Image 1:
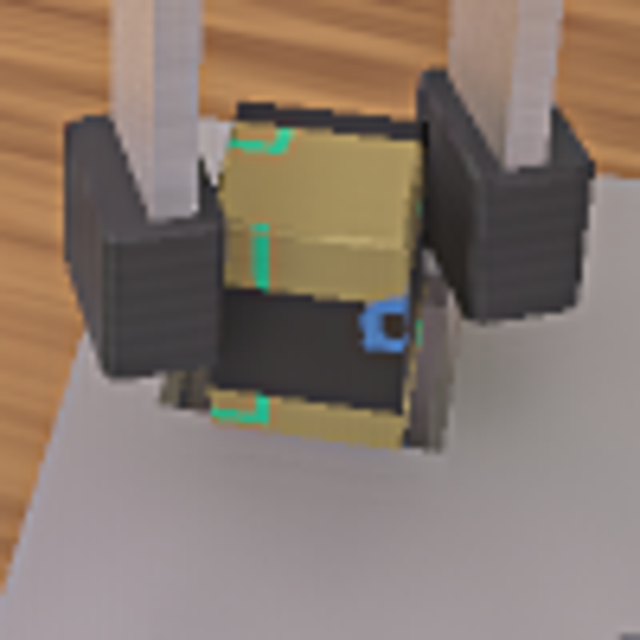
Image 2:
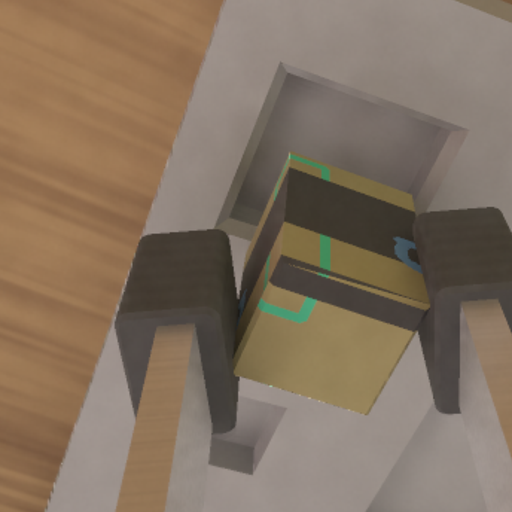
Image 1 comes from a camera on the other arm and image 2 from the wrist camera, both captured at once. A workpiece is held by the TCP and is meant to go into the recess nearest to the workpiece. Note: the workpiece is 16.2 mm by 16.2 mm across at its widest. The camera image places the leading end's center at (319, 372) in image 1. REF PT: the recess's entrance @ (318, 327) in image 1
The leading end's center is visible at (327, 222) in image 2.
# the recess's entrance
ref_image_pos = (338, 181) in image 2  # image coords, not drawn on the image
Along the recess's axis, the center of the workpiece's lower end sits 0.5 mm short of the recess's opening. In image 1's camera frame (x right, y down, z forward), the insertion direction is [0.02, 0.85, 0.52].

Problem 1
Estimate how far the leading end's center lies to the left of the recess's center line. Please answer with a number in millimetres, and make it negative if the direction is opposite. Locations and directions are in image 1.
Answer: -0.3
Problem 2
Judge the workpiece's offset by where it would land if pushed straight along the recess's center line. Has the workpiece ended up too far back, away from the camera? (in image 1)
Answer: No
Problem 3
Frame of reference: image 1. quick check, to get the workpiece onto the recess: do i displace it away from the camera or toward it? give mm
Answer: away from the camera, 6.0 mm
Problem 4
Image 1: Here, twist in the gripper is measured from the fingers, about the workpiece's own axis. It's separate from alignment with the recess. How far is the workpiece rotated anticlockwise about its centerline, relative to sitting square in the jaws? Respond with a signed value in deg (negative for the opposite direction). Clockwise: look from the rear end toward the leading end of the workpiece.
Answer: -26
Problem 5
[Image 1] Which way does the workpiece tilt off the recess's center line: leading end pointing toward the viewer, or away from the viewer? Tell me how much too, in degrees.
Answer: 0°
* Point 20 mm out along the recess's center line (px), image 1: (328, 155)
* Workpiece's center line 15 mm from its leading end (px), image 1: (319, 243)
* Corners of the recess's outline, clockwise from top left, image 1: (220, 228), (452, 263), (427, 437), (176, 395)
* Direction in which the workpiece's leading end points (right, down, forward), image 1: [0.07, 0.86, 0.51]
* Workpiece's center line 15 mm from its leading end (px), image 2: (327, 294)
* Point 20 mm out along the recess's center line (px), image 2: (347, 277)
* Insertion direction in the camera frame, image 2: [-0.04, -0.48, 0.88]
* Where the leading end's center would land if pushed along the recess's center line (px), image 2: (327, 220)
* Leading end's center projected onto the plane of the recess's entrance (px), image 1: (318, 376)
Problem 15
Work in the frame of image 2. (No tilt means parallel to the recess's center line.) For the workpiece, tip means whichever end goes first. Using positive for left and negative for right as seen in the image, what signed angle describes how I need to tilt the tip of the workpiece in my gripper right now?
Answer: 2°
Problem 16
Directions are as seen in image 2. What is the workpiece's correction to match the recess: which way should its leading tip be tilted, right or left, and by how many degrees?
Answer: Left, 2 degrees
